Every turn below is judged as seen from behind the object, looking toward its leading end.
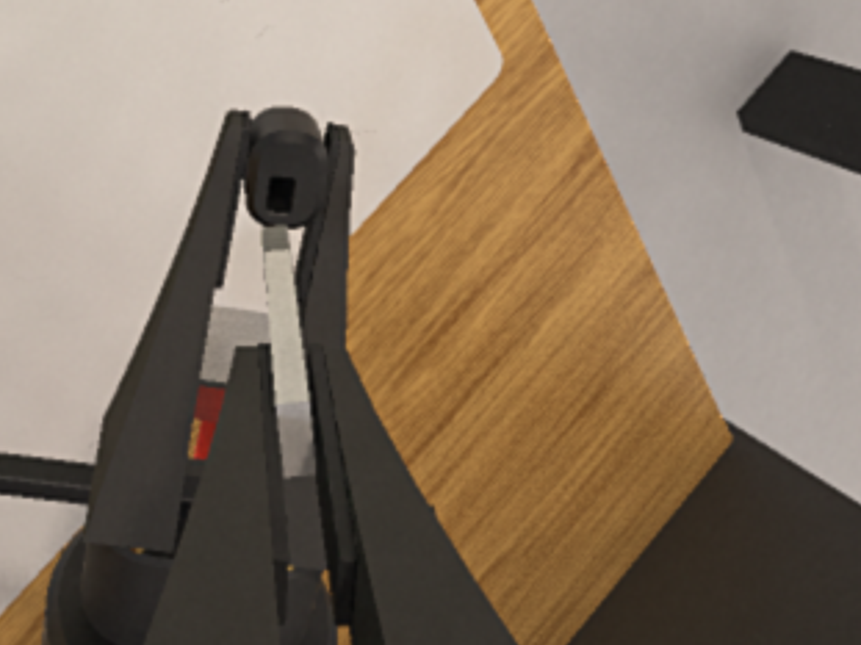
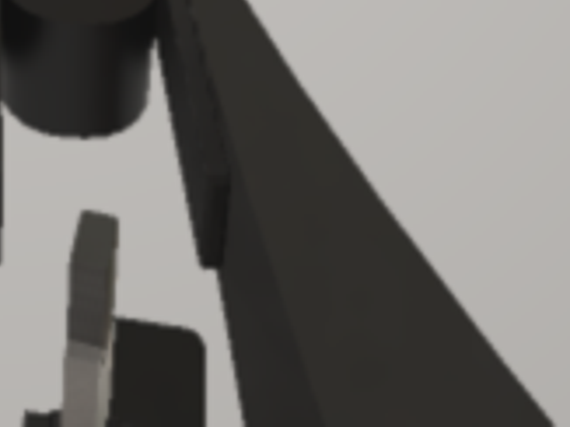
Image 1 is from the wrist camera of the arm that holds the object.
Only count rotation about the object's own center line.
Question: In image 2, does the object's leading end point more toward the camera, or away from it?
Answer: Toward

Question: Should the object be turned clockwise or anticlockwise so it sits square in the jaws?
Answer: Clockwise
